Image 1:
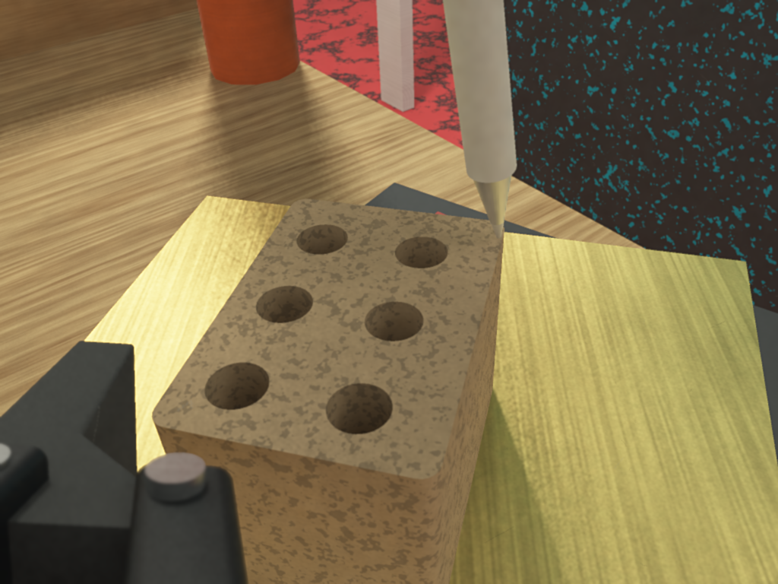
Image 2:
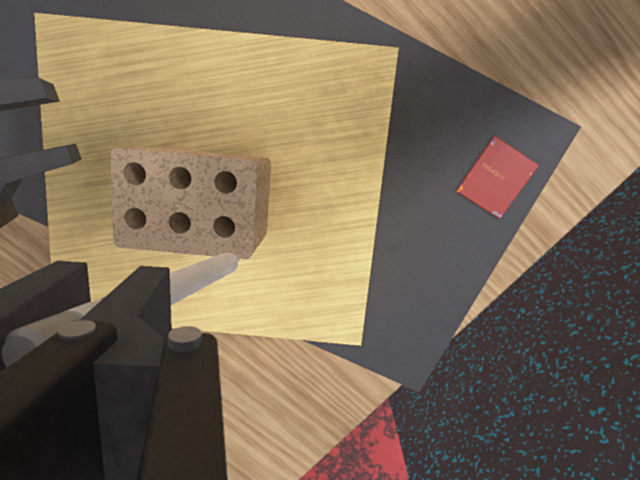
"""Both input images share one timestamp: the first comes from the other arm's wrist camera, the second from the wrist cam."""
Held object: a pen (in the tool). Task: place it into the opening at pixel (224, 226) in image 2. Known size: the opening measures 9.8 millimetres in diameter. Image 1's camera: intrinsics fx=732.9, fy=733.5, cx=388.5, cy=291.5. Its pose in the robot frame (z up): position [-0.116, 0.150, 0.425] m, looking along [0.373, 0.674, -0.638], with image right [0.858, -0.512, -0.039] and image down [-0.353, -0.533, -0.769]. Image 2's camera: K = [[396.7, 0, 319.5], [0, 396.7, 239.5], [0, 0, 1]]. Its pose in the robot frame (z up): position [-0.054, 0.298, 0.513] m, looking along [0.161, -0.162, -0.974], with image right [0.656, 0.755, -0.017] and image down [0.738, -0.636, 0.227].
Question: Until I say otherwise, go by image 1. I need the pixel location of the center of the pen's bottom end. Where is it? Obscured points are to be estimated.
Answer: (498,236)
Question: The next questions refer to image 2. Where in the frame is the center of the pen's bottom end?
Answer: (239,257)
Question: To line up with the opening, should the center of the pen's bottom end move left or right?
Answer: Left
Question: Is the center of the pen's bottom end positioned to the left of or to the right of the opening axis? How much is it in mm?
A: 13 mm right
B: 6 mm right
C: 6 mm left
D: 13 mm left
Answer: B
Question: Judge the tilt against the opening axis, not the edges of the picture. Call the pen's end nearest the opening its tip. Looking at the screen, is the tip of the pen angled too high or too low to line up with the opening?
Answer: Too low
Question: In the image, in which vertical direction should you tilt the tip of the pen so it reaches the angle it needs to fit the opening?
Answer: Up
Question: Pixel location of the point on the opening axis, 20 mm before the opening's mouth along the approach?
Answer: (211,237)
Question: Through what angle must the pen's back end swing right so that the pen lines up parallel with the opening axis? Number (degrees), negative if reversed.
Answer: 5
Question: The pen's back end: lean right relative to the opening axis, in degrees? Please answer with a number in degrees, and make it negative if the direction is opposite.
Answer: -5
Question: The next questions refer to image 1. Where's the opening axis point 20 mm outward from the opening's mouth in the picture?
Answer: (420,155)
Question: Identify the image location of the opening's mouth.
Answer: (421,252)
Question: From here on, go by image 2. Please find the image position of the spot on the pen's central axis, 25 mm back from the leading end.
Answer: (219,266)
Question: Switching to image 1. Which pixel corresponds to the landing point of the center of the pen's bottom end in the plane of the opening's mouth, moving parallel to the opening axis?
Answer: (498,237)
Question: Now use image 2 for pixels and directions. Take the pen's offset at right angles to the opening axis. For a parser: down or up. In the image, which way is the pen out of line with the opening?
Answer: down
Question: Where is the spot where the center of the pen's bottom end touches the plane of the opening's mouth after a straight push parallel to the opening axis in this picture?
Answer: (239,257)
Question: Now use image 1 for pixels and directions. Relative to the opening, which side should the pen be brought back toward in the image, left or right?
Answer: Left
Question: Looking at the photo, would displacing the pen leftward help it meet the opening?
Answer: Yes
